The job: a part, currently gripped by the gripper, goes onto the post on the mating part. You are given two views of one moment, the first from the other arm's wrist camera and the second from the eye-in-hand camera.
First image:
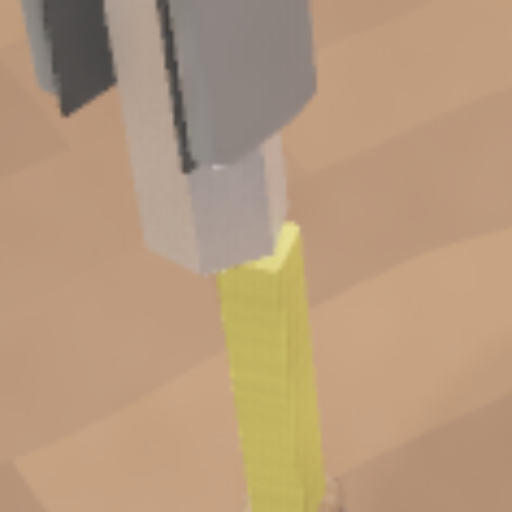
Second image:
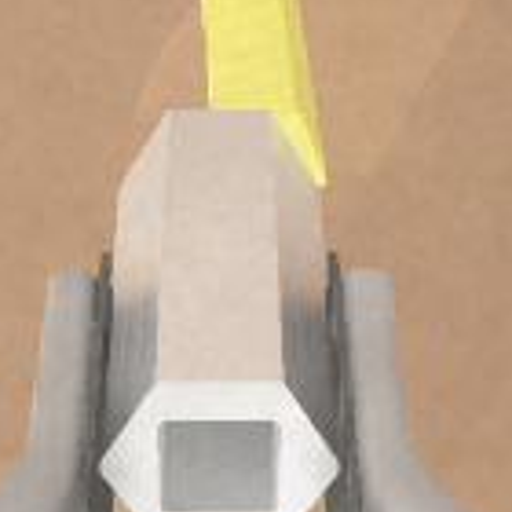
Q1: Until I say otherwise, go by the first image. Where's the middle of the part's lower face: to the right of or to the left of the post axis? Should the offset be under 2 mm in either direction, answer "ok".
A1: Left
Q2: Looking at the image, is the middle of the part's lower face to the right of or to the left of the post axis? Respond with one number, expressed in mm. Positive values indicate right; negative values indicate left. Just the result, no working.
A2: -3.3
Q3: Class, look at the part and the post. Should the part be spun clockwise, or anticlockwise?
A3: anticlockwise
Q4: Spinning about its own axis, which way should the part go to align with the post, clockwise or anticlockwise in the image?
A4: It should go anticlockwise.
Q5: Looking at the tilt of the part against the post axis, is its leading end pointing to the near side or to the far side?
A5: Near side
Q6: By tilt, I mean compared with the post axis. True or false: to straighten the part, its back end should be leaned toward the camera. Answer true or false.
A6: true
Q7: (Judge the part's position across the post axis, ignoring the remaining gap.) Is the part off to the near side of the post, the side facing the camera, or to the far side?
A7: far
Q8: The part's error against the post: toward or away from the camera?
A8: Away
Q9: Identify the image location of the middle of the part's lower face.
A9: (218, 229)
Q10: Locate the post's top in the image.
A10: (256, 242)
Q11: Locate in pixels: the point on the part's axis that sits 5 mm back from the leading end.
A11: (212, 187)
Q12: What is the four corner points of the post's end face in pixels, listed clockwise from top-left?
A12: (236, 213), (301, 225), (278, 272), (211, 259)
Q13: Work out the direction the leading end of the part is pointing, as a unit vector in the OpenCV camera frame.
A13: [0.00, 0.76, 0.66]
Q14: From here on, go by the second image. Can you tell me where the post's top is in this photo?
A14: (270, 163)
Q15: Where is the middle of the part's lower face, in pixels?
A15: (219, 184)
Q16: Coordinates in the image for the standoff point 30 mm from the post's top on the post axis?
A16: (305, 455)
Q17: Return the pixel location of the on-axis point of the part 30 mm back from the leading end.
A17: (219, 461)
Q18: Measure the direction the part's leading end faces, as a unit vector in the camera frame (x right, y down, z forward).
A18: [0.00, -0.63, 0.78]
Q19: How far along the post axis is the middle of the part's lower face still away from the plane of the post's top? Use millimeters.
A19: 0.6 mm
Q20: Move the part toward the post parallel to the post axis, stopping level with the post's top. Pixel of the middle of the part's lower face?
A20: (219, 179)
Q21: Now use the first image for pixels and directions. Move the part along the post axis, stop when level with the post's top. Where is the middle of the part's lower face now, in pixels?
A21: (218, 234)
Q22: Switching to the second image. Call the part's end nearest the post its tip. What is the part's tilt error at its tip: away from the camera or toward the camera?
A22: The tip is off by 3° away from the camera.
